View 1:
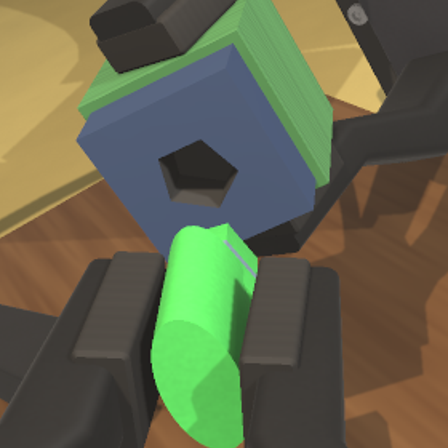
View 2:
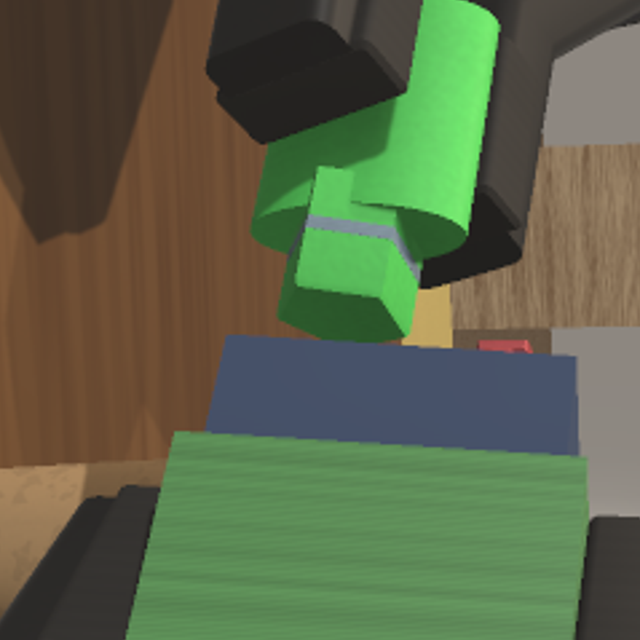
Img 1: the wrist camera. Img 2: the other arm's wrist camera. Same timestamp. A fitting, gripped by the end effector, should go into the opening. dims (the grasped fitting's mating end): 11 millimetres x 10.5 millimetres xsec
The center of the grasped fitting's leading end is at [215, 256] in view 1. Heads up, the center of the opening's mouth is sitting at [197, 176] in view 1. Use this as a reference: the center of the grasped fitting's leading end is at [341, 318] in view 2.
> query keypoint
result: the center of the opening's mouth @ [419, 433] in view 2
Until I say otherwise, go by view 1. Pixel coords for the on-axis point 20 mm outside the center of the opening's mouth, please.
[174, 254]
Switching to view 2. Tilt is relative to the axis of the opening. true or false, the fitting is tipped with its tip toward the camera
false
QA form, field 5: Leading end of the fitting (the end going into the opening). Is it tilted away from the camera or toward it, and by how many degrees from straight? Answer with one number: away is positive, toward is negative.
6.5°
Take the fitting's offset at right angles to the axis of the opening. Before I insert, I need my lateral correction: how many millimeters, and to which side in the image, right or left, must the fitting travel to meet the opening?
7.5 mm, right
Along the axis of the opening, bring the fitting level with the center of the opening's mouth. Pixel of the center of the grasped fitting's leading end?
[321, 428]
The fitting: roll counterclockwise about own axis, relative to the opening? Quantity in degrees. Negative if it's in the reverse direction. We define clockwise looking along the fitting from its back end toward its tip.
-11.5
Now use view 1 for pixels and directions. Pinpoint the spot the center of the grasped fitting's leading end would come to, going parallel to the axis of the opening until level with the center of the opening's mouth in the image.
[224, 217]
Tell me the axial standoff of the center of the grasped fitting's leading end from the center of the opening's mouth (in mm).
10.4
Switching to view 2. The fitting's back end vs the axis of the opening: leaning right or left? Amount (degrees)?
0.3 deg right
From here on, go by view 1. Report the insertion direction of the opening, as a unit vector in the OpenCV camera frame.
[-0.02, -0.54, 0.84]
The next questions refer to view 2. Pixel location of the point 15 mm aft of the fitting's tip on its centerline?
[370, 163]
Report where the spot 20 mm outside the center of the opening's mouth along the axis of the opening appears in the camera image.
[449, 229]
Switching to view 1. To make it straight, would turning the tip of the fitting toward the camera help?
Yes
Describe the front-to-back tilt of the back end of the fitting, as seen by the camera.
Leaning toward the camera
